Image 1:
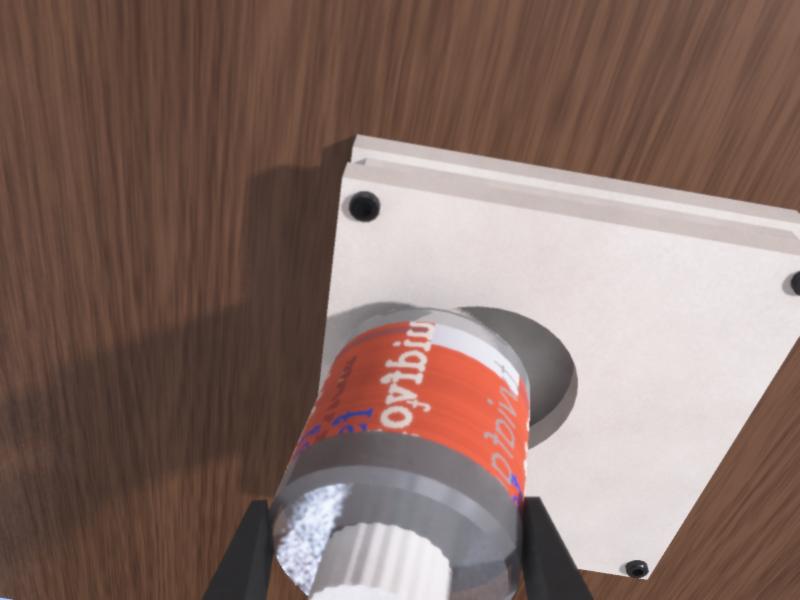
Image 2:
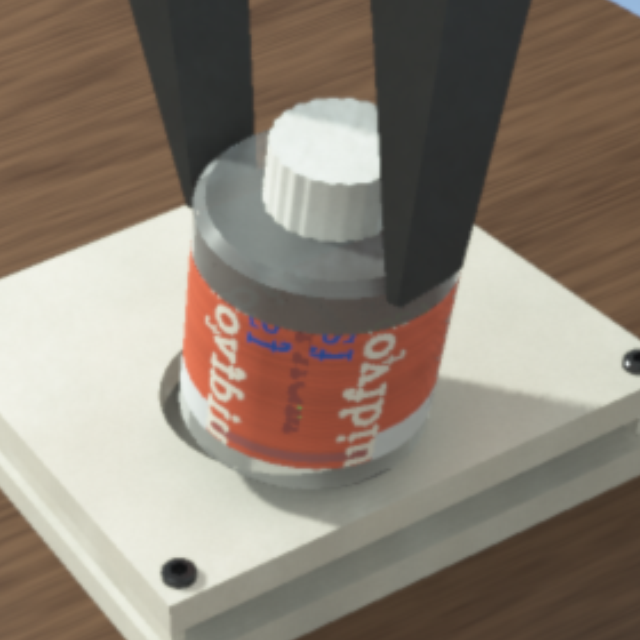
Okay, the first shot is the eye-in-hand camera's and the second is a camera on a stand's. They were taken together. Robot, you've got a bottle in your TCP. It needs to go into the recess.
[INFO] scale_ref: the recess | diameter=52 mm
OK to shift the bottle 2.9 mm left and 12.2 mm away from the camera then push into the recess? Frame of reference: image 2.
Not yet. Tilt the bottle's back end 5° left and 5° away from the camera, pivoting on its leading end. Then make that move, and slide it straight in.
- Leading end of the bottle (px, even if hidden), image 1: [430, 383]
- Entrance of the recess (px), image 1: [473, 390]
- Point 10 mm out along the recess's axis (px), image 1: [474, 417]
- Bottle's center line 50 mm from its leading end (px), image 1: [388, 562]
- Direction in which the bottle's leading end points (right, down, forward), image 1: [0.19, -0.55, 0.81]
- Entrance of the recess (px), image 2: [287, 389]
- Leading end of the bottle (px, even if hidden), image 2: [301, 406]
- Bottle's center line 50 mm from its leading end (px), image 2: [331, 201]
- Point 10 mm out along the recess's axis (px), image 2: [288, 349]
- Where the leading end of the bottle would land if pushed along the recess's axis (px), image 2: [301, 428]
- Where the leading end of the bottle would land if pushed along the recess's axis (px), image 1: [431, 368]
